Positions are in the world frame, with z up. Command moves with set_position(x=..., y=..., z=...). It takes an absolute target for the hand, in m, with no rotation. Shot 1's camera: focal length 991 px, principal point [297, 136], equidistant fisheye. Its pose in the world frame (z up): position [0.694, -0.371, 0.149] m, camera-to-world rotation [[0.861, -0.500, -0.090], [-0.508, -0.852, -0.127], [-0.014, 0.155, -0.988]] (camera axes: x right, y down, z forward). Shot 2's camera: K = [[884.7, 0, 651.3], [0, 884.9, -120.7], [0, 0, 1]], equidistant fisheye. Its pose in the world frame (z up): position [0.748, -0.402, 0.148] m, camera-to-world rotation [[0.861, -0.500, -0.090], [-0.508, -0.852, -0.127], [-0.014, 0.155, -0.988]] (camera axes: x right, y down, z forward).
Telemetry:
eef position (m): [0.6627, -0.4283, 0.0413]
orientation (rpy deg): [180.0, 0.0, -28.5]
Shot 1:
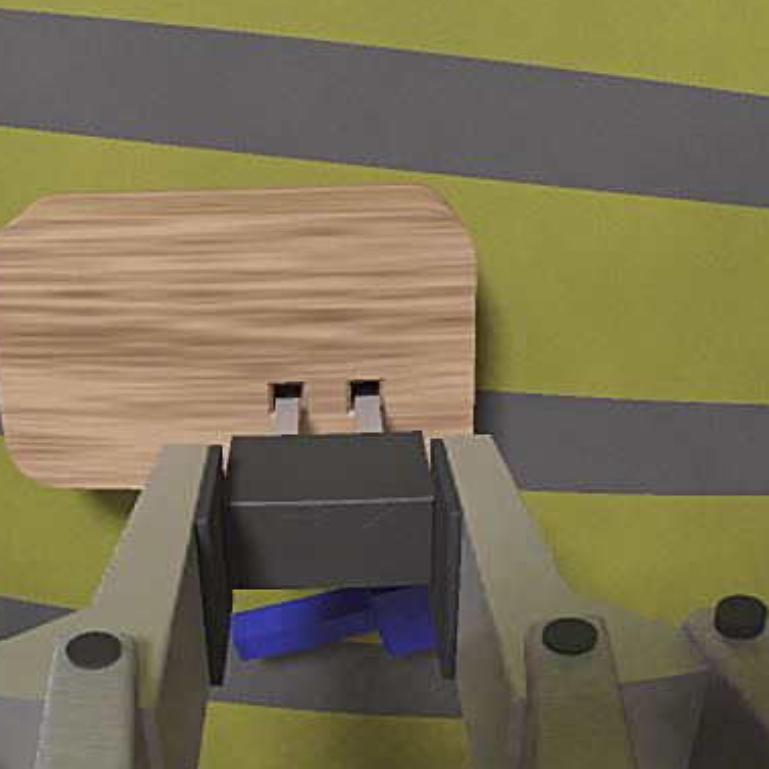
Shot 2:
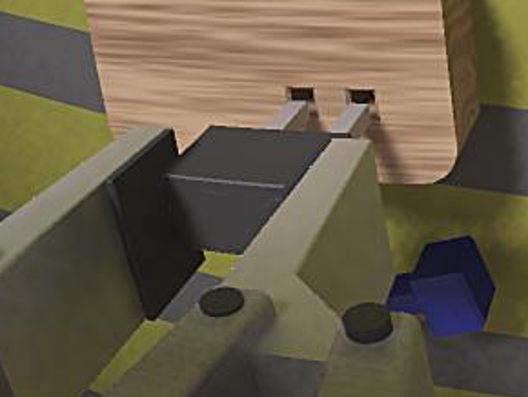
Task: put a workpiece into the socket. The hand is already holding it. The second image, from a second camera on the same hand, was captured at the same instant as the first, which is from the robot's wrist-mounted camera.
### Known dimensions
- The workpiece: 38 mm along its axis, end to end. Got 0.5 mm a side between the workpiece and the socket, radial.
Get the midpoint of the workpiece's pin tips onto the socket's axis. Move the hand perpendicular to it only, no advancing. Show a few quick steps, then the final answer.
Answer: Now at [0.6627, -0.4283, 0.0413]
Move by [0.0004, 0.0008, 0.0000]
x: 0.6627 + 0.0004 = 0.6631
y: -0.4283 + 0.0008 = -0.4275
z: 0.0413 + 0.0000 = 0.0413
Final answer: set_position(x=0.6631, y=-0.4275, z=0.0413)
